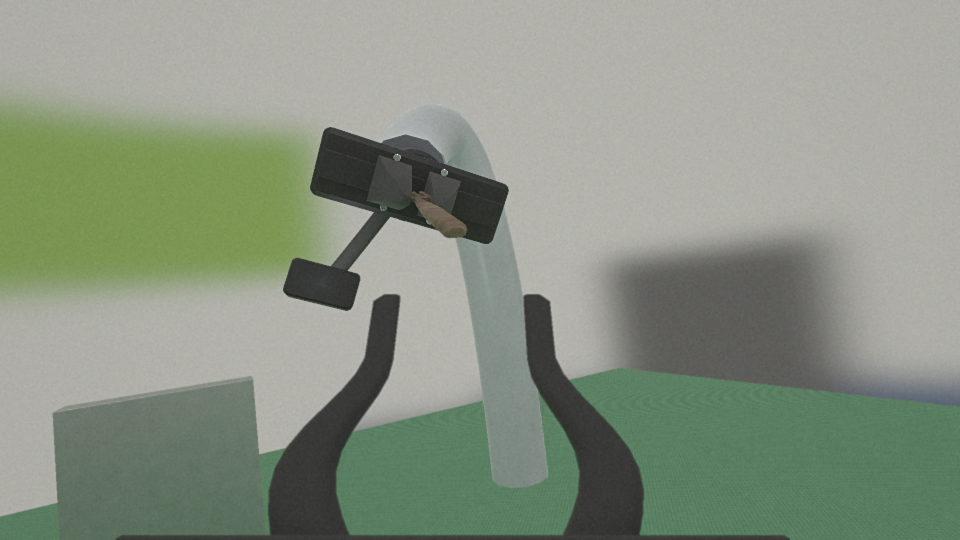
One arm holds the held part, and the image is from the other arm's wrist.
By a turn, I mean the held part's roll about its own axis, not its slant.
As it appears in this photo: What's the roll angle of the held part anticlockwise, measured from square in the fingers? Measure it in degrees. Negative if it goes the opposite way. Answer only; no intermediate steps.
+19
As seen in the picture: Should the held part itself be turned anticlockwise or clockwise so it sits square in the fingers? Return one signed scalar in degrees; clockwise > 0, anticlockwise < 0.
+19
